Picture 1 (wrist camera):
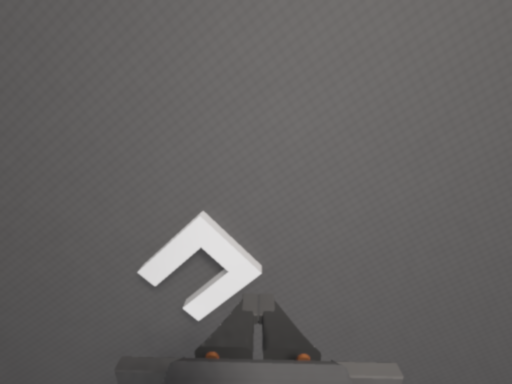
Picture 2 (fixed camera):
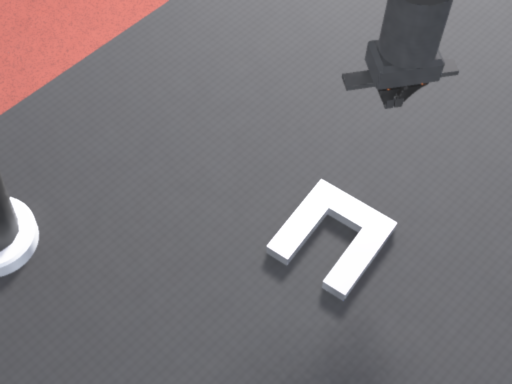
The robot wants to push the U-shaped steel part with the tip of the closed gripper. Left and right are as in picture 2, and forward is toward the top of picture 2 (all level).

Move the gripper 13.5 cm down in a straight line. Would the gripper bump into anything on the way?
Yes
